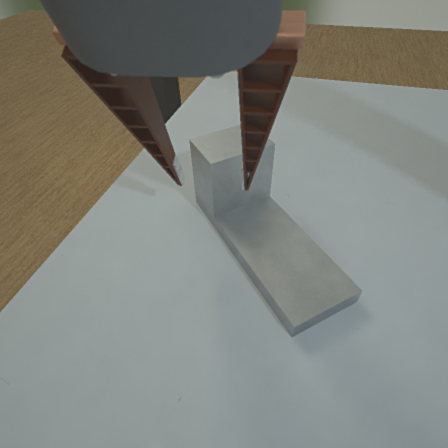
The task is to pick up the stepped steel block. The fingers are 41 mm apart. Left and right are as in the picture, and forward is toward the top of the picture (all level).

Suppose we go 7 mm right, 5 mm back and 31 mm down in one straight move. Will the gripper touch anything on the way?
No.
